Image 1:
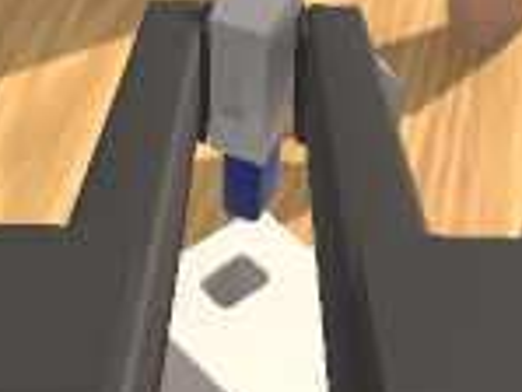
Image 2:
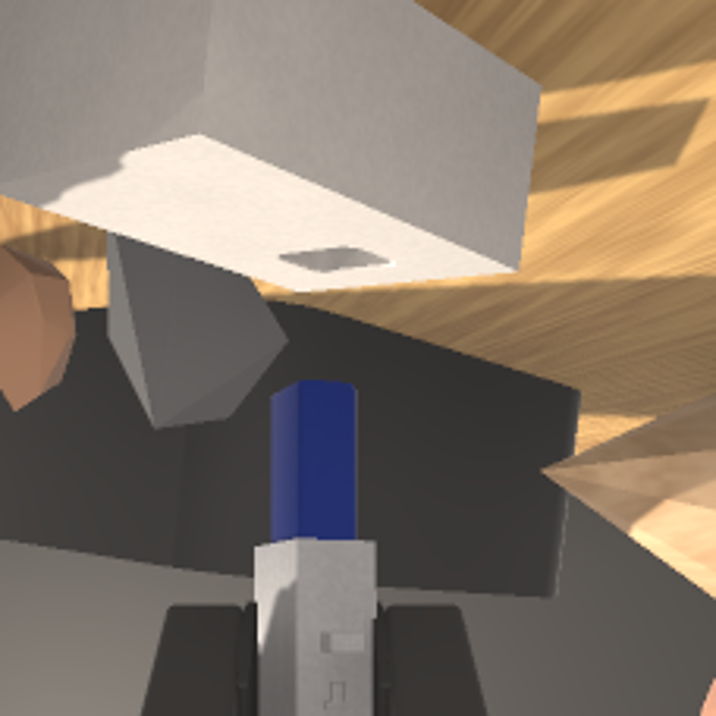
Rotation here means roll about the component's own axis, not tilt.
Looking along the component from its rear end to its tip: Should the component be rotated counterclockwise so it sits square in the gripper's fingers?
yes
